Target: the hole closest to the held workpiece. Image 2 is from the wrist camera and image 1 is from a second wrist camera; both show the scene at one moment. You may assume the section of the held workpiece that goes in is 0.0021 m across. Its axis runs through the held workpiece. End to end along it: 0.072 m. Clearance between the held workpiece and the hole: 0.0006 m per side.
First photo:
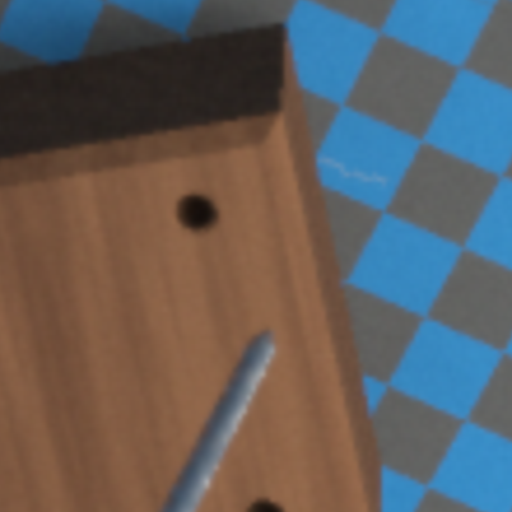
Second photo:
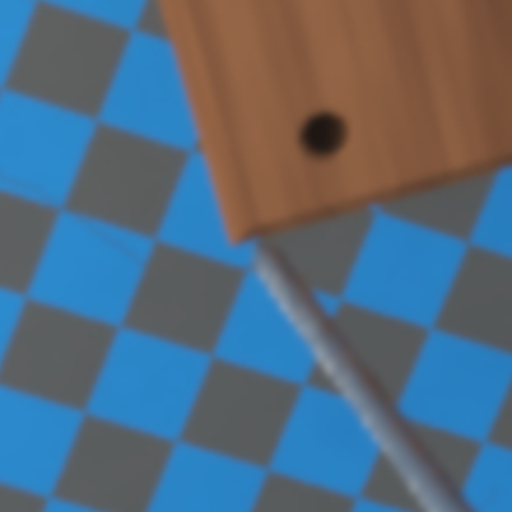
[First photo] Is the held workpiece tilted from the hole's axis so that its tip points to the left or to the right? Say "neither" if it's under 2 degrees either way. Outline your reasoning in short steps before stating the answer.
Tip at (269, 330)
20 mm back along its center line: (210, 446)
If it were straight, that would be at (263, 448)
The difference has a component of 53.2 px to the left
At about 14.11 px/mm, that's 53.2 / 14.11 = 3.8 mm
Its tail end leans asin(3.8 / 20) = 11° that way, so its tip points to the right
Answer: right

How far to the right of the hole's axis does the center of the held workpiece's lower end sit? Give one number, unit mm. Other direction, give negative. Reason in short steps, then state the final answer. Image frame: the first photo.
Tip at (269, 330), hole at (194, 213)
Gap along the axis ≈ 20.2 mm
Pushed straight in, it lands at (274, 230)
Its miss has a component of 81.5 px to the right
Scale that way ≈ 11.84 px/mm
Offset = 81.5 / 11.84 = 6.9 mm
Answer: 6.9

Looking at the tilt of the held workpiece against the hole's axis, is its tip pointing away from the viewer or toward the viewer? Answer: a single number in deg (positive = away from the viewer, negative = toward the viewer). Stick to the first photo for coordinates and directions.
-2

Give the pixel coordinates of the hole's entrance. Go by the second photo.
(326, 136)

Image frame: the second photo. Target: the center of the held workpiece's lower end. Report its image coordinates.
(256, 244)

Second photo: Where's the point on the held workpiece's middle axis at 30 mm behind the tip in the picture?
(400, 441)

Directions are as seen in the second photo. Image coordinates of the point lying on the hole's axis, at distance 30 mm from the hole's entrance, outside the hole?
(378, 317)

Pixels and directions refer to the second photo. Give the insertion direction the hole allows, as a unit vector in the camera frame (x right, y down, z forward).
[-0.10, -0.26, 0.96]

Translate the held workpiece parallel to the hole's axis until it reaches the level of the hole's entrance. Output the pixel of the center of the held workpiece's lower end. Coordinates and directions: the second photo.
(231, 127)
